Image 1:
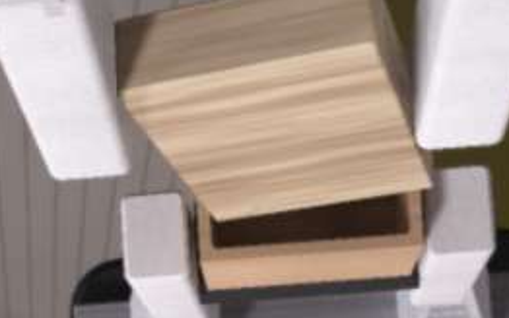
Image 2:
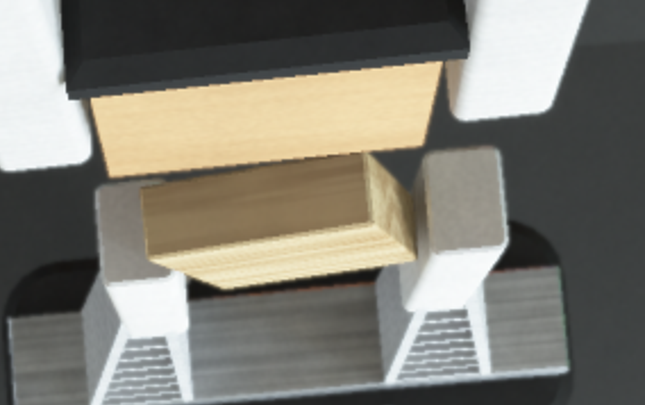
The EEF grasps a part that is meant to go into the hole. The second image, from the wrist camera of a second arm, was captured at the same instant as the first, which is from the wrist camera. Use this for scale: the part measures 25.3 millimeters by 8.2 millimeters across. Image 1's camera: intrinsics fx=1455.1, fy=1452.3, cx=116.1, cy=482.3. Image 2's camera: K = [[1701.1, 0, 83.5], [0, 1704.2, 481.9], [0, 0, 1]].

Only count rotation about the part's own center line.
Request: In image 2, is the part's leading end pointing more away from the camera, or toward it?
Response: toward
